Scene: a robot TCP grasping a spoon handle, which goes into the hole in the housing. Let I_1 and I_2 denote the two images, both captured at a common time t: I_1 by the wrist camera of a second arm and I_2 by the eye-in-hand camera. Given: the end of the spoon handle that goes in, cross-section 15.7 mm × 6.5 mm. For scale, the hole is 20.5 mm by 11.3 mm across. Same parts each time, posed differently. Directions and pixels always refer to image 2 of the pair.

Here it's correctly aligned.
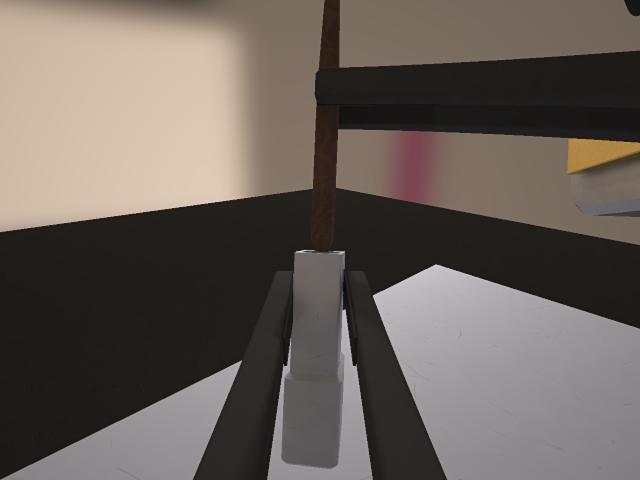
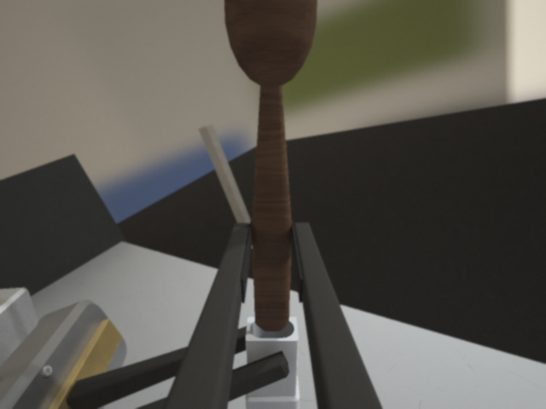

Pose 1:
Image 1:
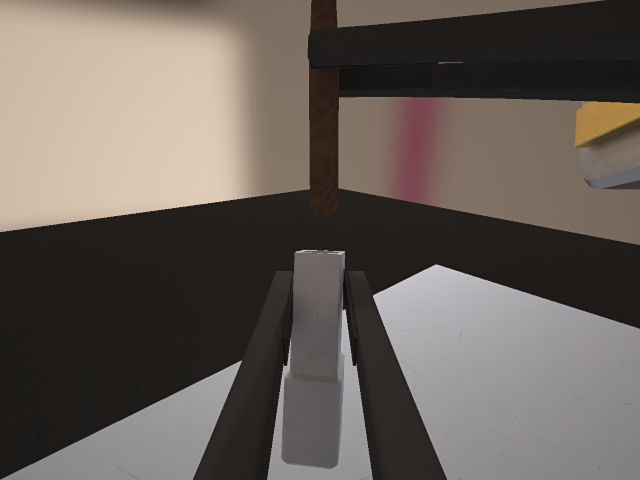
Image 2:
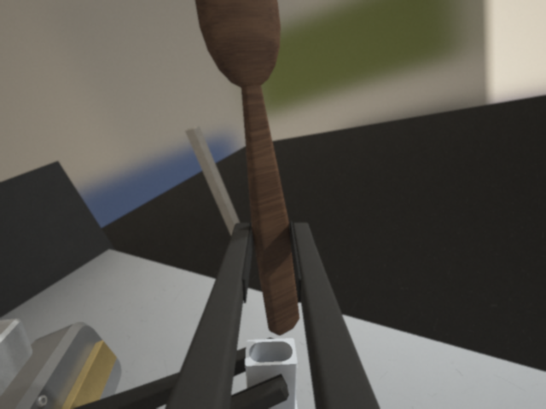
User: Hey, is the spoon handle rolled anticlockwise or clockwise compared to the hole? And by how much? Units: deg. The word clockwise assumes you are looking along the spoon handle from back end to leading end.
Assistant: Anticlockwise, 28 degrees
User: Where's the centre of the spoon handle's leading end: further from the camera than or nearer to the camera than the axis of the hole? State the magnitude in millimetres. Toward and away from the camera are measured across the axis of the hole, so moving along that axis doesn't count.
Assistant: Further, 1.1 mm
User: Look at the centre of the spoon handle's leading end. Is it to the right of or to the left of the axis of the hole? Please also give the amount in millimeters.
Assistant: Right, 6.5 mm
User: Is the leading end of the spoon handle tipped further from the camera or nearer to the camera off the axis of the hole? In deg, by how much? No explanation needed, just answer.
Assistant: Nearer, 1 degree
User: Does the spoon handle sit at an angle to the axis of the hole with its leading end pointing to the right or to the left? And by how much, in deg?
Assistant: Right, 7 degrees
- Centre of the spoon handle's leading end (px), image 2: (285,329)
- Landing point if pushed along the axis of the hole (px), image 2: (284,349)
